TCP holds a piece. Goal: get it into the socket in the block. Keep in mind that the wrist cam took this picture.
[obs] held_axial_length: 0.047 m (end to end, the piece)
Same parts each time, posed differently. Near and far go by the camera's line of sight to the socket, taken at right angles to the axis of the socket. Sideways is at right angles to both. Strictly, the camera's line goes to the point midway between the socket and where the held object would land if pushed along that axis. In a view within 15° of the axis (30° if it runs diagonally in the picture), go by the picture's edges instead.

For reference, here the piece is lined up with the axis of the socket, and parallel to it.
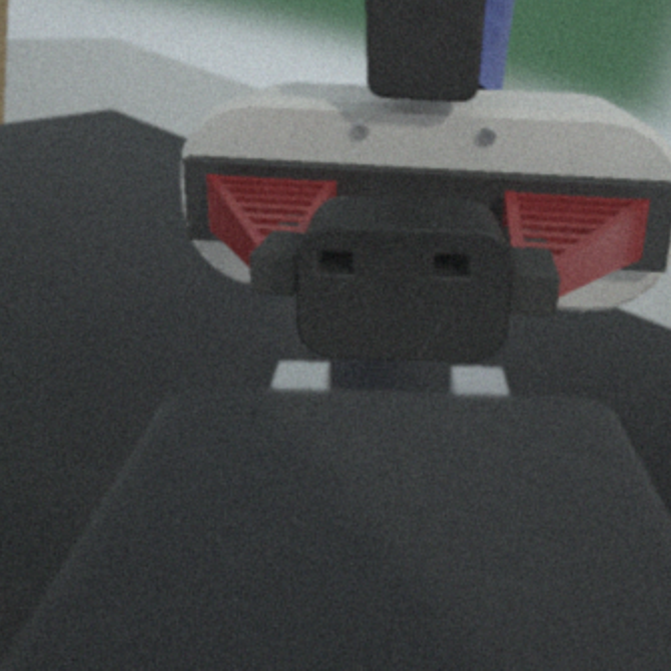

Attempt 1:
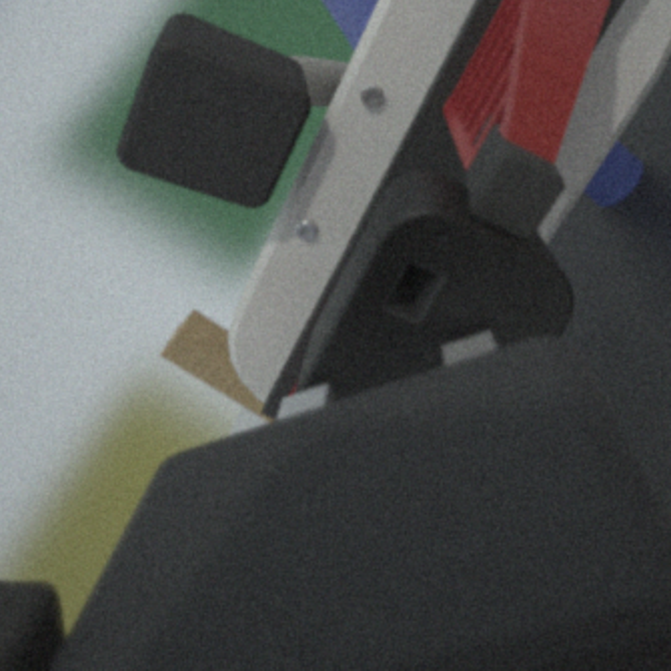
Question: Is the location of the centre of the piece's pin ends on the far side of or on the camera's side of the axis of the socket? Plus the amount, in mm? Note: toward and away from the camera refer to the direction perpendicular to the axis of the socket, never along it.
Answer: far side, 0.9 mm
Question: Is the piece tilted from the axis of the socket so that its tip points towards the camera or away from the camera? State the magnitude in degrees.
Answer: 0°

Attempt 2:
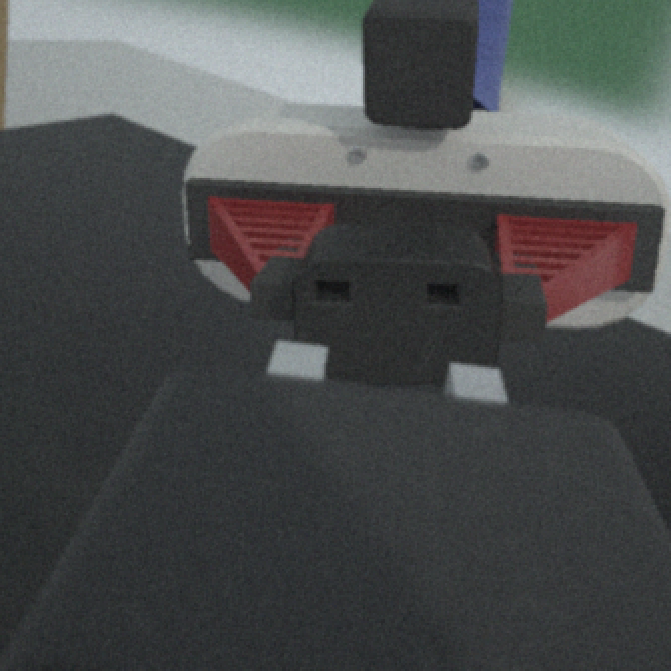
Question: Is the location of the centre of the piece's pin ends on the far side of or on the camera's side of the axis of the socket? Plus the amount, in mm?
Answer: camera's side, 9.0 mm
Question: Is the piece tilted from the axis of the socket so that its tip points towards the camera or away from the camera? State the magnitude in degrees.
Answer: towards, 2°

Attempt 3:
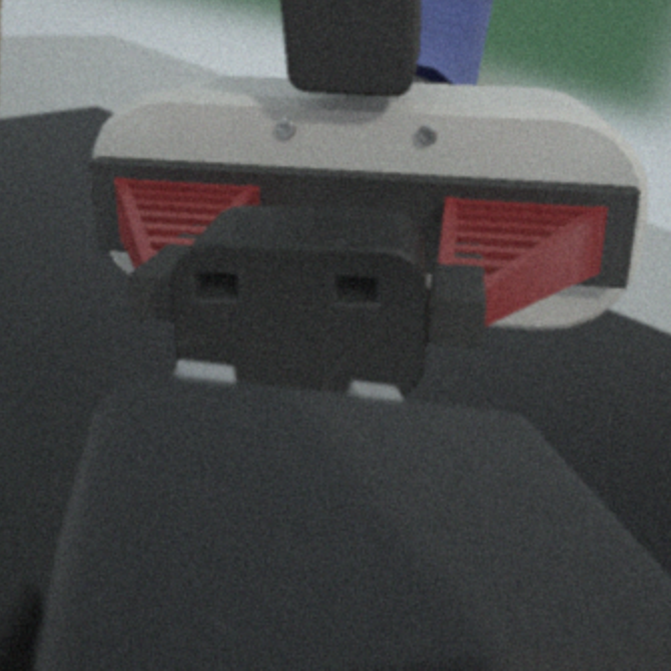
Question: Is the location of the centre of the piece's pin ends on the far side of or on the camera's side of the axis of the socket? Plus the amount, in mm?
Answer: far side, 1.8 mm
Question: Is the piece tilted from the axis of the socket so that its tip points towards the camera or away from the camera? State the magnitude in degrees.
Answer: away, 8°

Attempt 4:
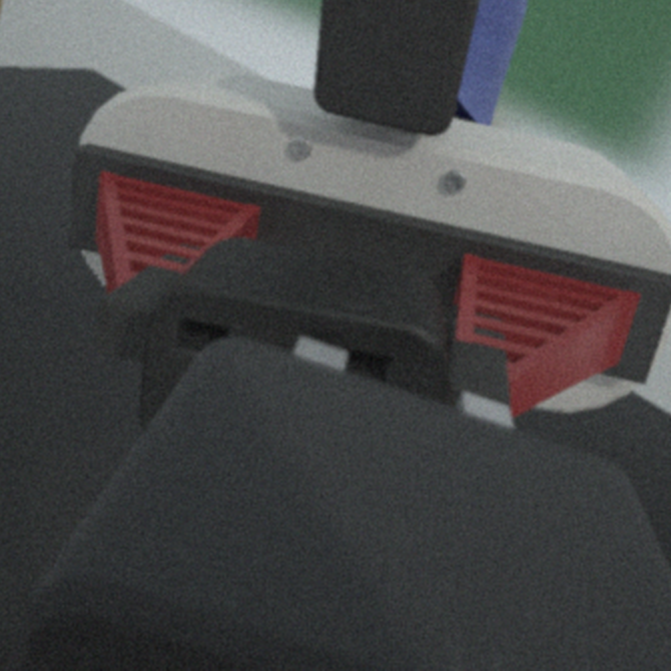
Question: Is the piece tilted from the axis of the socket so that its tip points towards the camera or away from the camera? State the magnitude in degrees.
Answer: away, 1°

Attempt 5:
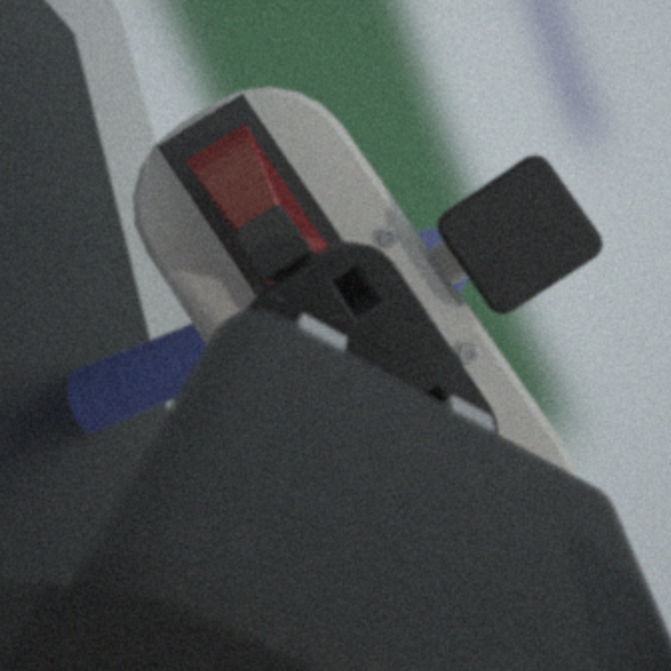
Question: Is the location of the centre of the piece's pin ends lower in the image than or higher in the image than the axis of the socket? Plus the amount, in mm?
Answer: lower, 0.5 mm
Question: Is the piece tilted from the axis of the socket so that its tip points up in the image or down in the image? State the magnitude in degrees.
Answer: up, 20°
